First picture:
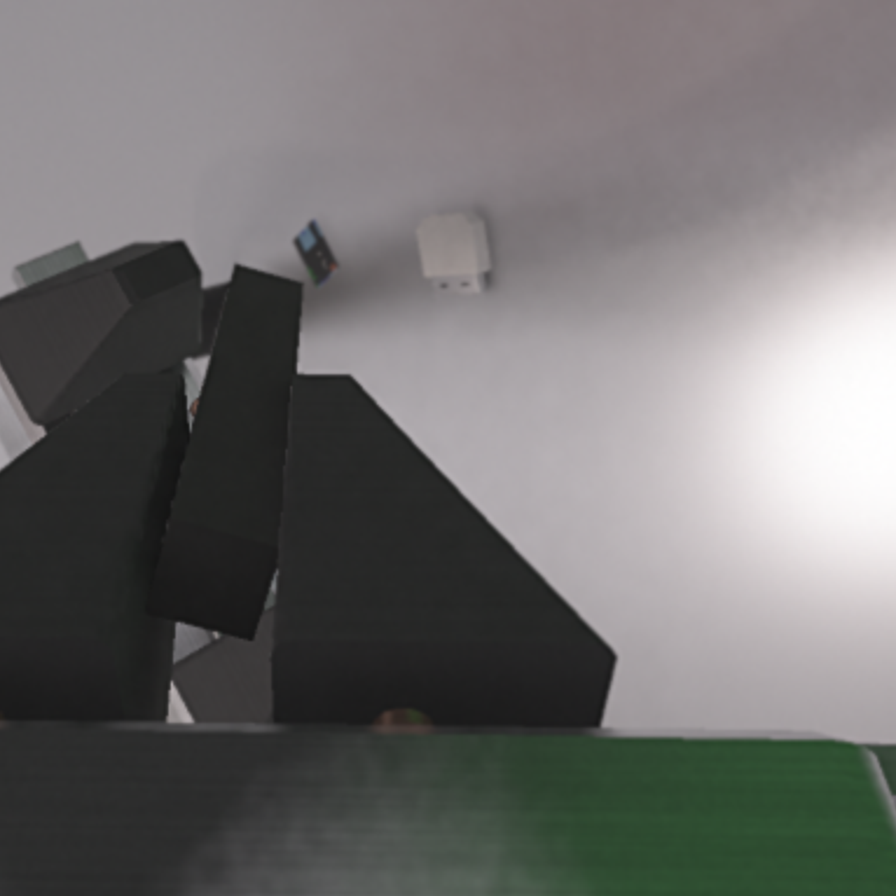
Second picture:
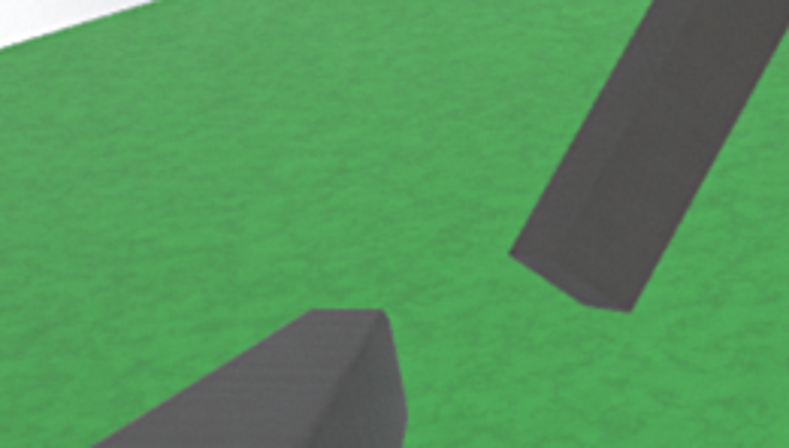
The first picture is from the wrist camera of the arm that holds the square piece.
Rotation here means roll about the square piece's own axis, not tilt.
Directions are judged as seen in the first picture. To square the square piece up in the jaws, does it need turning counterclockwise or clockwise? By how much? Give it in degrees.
16 degrees counterclockwise
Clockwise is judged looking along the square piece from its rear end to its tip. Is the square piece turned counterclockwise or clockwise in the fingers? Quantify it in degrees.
16 degrees clockwise
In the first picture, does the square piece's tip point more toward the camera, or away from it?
Away
